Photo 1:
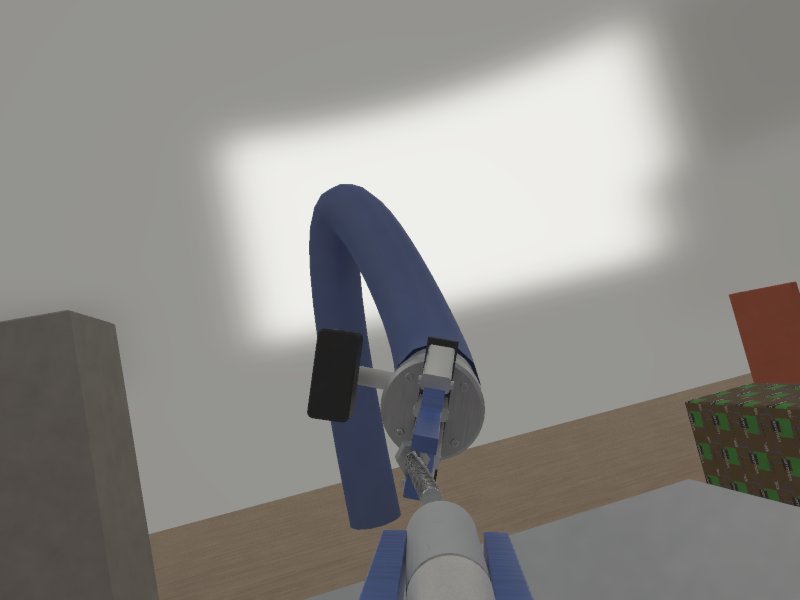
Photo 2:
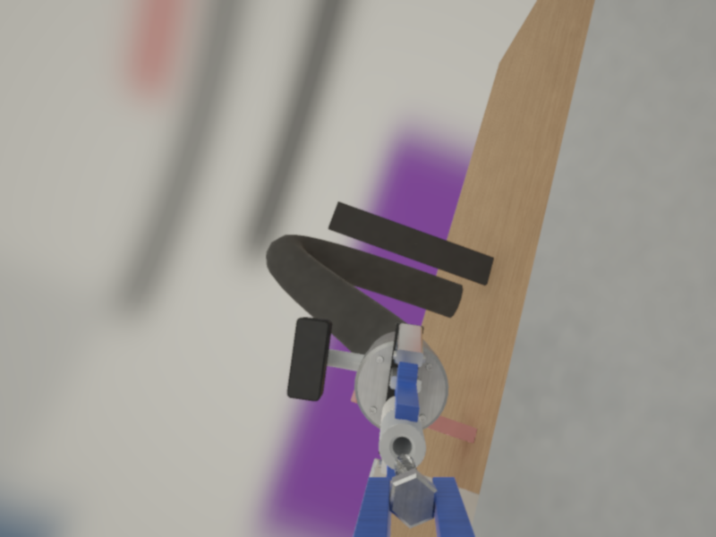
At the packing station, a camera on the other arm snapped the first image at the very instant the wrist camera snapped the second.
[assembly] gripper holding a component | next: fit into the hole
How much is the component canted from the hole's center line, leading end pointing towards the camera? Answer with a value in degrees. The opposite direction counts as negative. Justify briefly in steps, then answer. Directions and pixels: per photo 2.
Leading end at [404, 464]
30 mm back along its center line: [409, 484]
If it were straight, that would be at [406, 497]
The difference has a component of 12.9 px nearer to the camera
At about 3.27 px/mm, that's 12.9 / 3.27 = 3.9 mm
Its rear end leans asin(3.9 / 30) = 7° that way, so its leading end points further from the camera
Answer: -7

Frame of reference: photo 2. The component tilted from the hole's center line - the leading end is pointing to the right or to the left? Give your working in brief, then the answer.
Leading end at [404, 464]
30 mm back along its center line: [409, 484]
If it were straight, that would be at [406, 497]
The difference has a component of 3.4 px to the right
At about 3.17 px/mm, that's 3.4 / 3.17 = 1.1 mm
Its rear end leans asin(1.1 / 30) = 2° that way, so its leading end points to the left
Answer: left
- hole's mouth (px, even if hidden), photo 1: [441, 535]
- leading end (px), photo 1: [431, 499]
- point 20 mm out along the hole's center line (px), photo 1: [437, 506]
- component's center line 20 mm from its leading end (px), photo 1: [422, 478]
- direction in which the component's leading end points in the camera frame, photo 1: [0.12, 0.01, -0.99]
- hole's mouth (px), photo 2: [402, 447]
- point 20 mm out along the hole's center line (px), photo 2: [403, 463]
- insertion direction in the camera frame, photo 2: [0.08, 0.07, 0.99]
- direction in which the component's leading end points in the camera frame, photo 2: [0.05, 0.21, 0.98]
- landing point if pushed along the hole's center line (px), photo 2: [402, 444]
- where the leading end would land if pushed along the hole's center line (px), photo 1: [436, 535]
